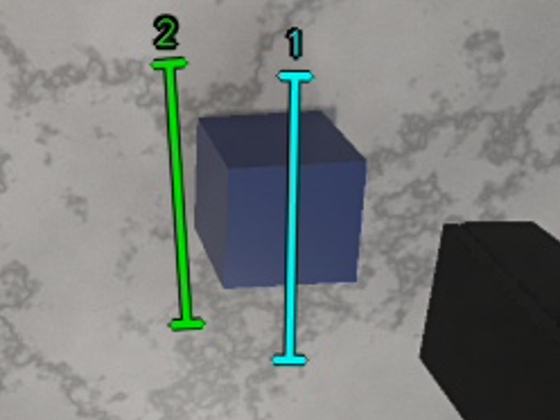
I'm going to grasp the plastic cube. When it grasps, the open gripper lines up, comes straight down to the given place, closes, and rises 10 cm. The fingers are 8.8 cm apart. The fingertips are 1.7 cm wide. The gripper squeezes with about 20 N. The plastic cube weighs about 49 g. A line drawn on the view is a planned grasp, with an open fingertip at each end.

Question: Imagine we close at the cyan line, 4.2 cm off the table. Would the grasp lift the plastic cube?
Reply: No.
